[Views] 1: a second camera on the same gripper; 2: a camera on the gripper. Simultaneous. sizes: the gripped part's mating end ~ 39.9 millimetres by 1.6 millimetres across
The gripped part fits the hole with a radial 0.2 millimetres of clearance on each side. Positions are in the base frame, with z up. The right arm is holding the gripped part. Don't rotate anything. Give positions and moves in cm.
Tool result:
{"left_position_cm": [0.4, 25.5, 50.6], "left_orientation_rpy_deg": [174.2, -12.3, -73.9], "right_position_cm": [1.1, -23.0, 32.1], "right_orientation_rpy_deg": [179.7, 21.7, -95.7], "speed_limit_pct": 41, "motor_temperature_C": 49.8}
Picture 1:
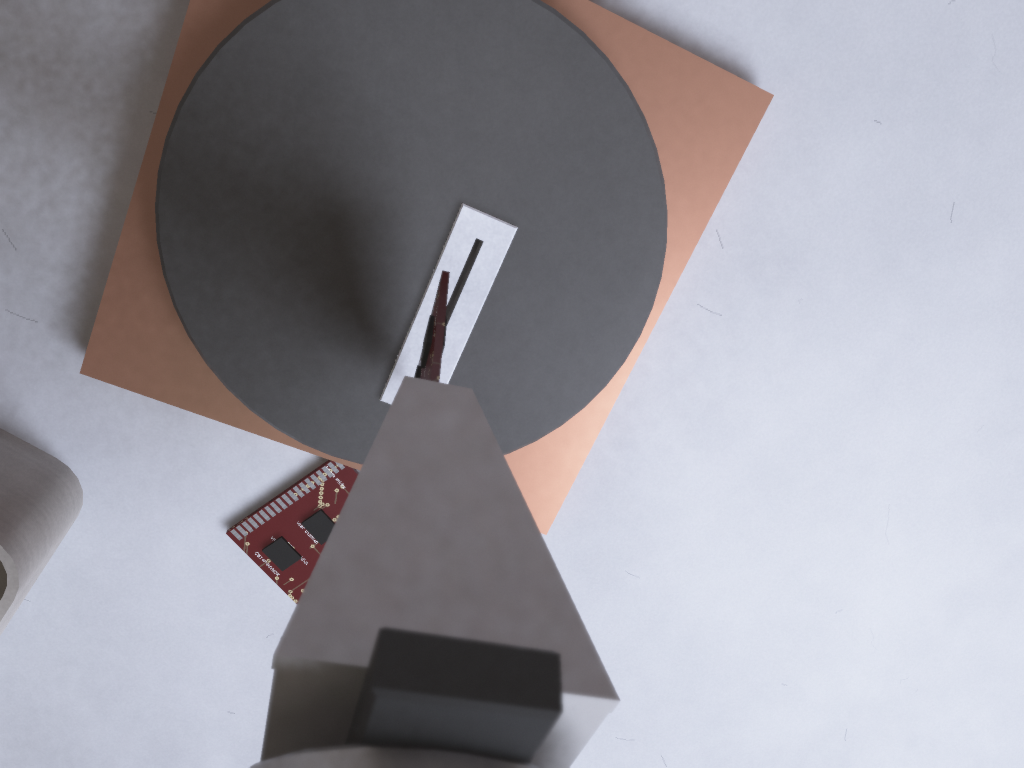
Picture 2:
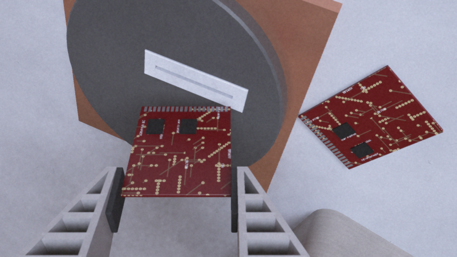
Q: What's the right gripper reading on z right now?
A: 32.1
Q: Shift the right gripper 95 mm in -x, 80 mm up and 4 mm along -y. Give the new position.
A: [-8.4, -23.4, 40.1]
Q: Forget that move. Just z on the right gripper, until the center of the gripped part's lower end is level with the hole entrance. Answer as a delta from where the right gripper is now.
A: [0.0, 0.0, -1.4]
